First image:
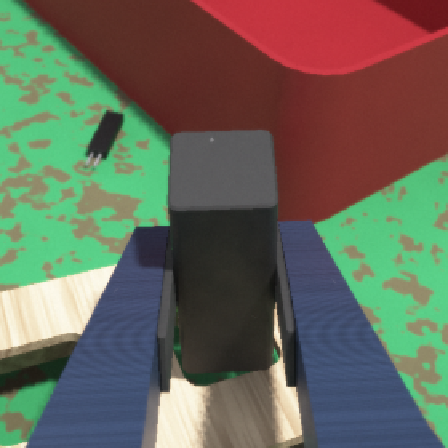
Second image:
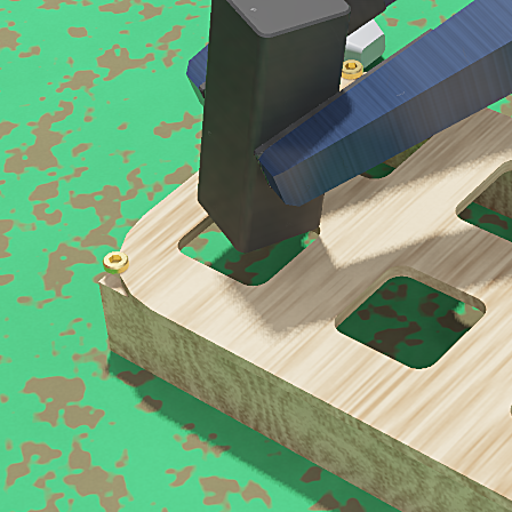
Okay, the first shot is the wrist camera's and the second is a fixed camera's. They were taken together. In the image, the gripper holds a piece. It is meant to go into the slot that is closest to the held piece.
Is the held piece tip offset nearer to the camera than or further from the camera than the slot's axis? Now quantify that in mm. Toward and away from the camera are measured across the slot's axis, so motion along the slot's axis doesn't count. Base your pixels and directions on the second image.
Further, 2 mm
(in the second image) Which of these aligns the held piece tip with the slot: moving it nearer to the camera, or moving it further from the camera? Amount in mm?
Nearer, 2 mm
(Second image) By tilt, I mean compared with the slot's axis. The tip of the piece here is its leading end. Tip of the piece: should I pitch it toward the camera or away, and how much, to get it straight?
Toward, 3°
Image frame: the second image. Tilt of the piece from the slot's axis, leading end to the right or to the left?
Left
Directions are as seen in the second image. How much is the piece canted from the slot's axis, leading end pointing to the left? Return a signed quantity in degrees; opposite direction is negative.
8
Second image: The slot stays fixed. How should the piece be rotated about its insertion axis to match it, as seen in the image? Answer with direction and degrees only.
counterclockwise 20 degrees
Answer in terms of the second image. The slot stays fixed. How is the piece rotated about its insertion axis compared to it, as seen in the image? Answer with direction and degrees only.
clockwise 20 degrees
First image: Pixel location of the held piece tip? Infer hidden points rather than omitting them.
(226, 332)
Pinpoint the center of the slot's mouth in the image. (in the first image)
(220, 334)
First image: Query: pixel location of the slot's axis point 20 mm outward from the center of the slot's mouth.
(228, 269)
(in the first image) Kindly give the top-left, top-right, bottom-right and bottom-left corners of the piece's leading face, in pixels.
(185, 299), (265, 295), (271, 369), (184, 373)
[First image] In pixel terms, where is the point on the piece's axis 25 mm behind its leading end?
(224, 259)
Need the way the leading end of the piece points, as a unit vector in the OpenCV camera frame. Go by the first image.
[-0.01, 0.77, 0.63]
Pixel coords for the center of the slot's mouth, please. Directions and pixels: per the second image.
(248, 237)
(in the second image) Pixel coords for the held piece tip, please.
(258, 212)
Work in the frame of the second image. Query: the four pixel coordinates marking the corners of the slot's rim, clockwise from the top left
(170, 247), (241, 187), (328, 228), (256, 291)
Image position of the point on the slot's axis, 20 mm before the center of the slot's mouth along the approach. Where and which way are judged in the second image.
(241, 156)
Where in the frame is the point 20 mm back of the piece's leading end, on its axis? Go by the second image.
(266, 132)
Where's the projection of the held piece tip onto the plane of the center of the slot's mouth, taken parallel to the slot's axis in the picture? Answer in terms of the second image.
(259, 229)
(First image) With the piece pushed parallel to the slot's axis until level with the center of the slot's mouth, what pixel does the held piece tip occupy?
(225, 345)
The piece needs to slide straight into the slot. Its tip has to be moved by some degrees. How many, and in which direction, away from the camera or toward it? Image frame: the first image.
7 degrees, toward the camera.
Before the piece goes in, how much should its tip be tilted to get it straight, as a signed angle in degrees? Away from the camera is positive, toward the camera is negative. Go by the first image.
-7°
